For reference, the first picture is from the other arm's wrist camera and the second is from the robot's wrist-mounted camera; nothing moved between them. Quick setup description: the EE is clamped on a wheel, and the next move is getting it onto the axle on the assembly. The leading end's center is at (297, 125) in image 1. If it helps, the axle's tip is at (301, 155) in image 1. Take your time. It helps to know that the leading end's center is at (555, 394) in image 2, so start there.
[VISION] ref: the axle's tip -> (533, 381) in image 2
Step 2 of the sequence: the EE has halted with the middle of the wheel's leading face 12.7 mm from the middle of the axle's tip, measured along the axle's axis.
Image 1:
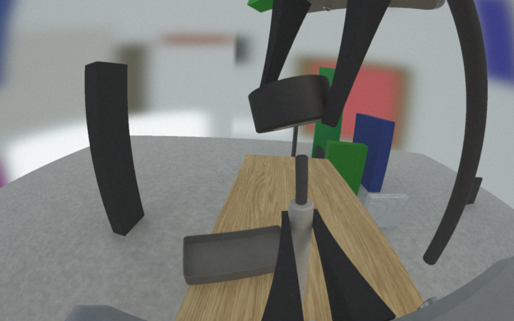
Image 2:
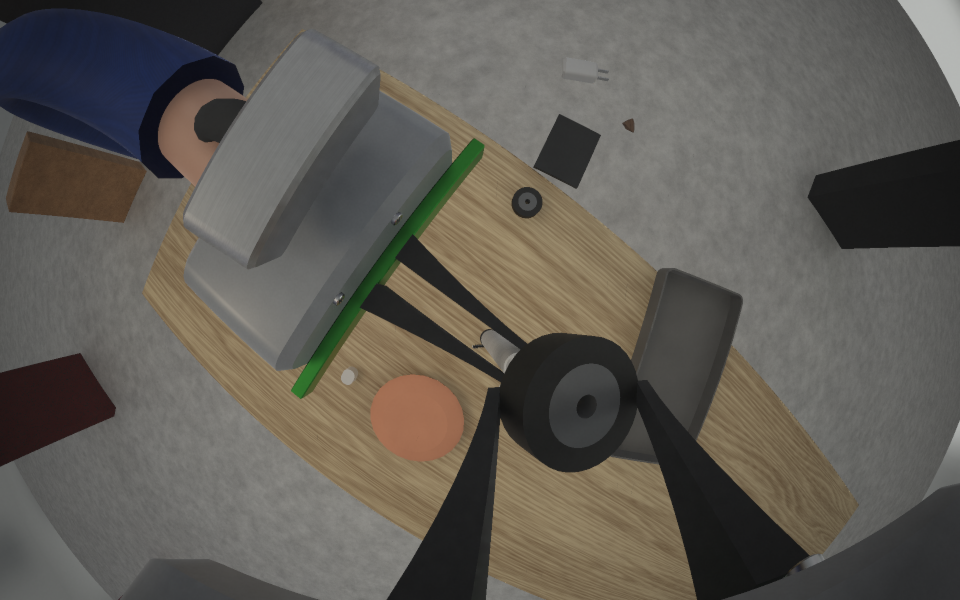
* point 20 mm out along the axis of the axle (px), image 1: (300, 108)
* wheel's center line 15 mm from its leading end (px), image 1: (289, 91)
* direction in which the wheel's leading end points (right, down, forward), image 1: [0.22, 0.97, 0.09]
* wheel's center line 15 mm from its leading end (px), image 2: (584, 405)
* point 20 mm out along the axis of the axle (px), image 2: (550, 397)
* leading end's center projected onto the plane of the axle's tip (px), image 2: (543, 384)
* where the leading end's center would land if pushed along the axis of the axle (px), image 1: (297, 153)

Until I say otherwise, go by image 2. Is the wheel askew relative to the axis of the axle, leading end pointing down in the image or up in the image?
down

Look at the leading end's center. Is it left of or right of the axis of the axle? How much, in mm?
right, 3.5 mm

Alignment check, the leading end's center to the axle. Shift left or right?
left

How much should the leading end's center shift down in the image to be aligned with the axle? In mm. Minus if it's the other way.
-1.1

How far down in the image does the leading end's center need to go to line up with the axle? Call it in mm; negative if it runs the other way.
-1.1

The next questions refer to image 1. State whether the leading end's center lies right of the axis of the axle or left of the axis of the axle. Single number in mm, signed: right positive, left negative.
-1.7

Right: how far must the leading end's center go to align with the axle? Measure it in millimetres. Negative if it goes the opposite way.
1.7
